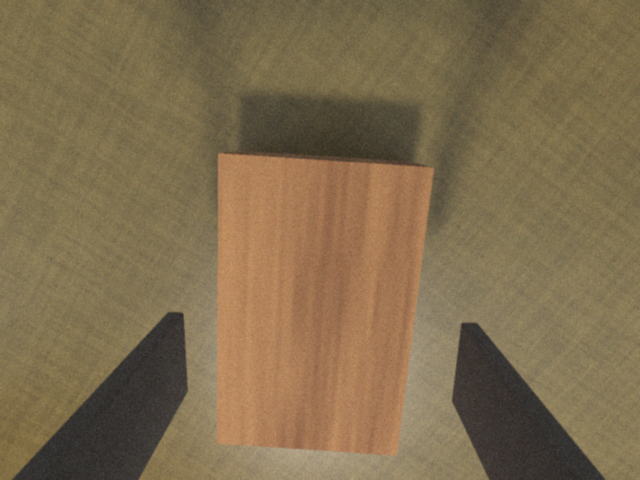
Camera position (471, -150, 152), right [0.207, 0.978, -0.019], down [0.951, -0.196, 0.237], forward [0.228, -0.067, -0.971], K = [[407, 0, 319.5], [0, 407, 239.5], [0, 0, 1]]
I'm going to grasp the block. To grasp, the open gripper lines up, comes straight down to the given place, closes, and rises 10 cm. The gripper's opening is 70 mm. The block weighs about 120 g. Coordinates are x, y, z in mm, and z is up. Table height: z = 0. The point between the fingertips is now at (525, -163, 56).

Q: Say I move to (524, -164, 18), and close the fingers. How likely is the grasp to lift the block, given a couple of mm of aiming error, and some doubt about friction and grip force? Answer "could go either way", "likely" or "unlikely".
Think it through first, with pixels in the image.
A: Open fingertips: (219, 296) and (418, 303)
Their height above the table: 18 mm
Way in: clear.
The fingers overlap it by 14 mm from their tips.
Width at the pads: 62 mm
Once gripped, the pads press on it head-on.
Weight: about 120 g
Center of mass: (316, 298), 1 mm horizontally from the middle of where it's gripped
The pads can hold that.
Answer: likely
